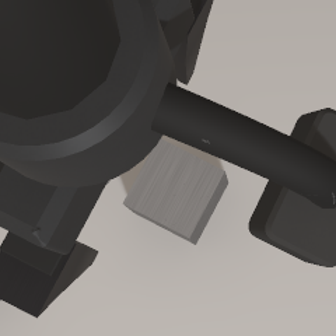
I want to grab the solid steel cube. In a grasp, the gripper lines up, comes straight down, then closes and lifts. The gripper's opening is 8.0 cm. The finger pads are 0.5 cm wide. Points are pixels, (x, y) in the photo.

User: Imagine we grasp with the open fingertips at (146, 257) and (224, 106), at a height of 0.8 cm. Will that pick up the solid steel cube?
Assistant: Yes
